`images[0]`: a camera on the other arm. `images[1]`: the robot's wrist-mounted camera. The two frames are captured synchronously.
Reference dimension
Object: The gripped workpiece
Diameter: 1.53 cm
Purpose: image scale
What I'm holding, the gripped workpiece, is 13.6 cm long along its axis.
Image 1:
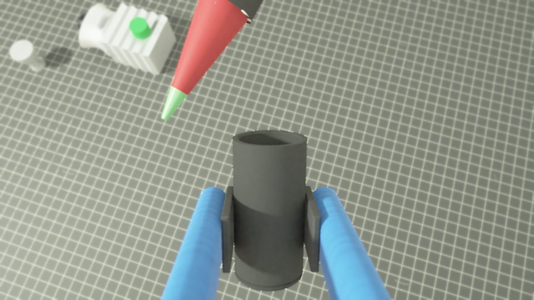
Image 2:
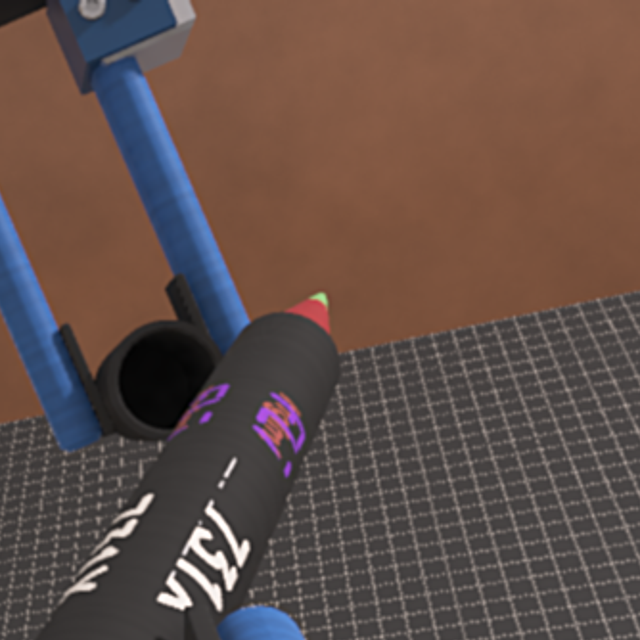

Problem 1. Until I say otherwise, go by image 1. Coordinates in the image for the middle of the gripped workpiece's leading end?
(164, 119)

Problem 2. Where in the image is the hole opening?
(269, 137)

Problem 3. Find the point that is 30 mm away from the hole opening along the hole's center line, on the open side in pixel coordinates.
(270, 17)

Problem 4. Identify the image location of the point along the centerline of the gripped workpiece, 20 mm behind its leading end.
(201, 49)

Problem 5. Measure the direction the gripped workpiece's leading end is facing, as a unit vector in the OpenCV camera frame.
[-0.47, 0.88, 0.00]

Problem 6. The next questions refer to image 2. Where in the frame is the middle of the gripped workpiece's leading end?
(320, 297)

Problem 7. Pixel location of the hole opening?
(167, 380)

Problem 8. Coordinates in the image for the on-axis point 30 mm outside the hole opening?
(192, 369)

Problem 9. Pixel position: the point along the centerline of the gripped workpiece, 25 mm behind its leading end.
(293, 348)

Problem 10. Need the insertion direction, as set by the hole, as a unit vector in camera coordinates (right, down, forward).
[-0.02, -0.05, 1.00]

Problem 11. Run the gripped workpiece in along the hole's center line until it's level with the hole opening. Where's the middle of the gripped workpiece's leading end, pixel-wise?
(313, 301)

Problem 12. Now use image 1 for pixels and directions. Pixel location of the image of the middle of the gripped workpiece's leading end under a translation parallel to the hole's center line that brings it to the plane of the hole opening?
(165, 139)

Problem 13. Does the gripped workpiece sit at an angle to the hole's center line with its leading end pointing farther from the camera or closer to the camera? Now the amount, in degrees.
11° closer

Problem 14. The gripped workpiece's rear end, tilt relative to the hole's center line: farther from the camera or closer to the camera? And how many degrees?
11° farther

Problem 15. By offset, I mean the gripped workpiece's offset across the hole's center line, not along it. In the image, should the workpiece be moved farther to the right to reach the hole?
Yes

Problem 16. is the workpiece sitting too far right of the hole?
no

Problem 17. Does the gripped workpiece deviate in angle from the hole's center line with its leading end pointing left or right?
left

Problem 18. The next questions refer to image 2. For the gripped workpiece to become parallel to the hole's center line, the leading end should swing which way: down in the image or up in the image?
down

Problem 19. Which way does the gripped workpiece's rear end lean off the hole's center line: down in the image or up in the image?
down
